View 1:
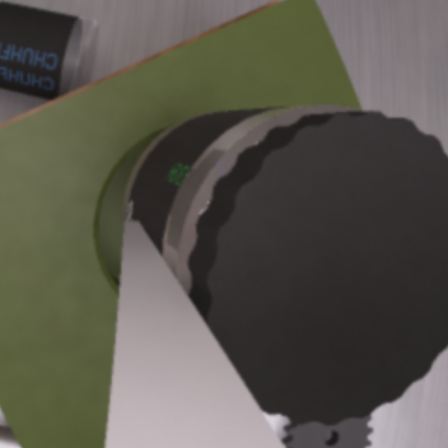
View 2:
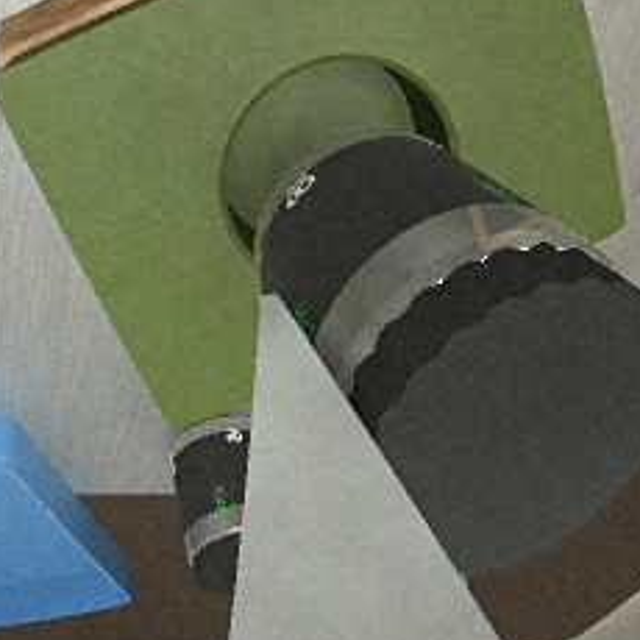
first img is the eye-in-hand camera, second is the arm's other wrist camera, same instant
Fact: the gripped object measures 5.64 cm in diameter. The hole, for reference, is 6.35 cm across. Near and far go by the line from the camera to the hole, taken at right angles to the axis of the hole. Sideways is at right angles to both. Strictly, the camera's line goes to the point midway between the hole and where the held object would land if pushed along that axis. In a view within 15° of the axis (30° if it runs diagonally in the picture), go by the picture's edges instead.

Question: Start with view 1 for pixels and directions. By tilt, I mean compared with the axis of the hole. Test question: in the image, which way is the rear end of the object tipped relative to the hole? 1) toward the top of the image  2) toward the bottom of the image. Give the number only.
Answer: 2

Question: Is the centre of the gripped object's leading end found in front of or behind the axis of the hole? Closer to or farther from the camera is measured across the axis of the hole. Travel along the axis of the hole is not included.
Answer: in front

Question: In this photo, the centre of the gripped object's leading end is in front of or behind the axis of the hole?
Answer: in front
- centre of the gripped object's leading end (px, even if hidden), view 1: [217, 210]
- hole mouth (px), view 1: [196, 226]
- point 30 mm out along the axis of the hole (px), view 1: [226, 240]
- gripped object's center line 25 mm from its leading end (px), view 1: [247, 224]
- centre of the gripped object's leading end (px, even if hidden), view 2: [368, 242]
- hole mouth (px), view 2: [344, 181]
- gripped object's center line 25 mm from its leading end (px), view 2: [405, 286]
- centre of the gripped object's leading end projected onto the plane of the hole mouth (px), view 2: [343, 208]
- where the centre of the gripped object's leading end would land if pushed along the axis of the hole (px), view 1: [195, 202]

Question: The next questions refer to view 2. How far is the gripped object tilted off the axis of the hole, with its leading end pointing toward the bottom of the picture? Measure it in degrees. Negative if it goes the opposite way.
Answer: 1.9

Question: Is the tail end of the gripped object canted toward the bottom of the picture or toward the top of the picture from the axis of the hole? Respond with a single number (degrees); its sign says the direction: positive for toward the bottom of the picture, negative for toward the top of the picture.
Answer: -1.9
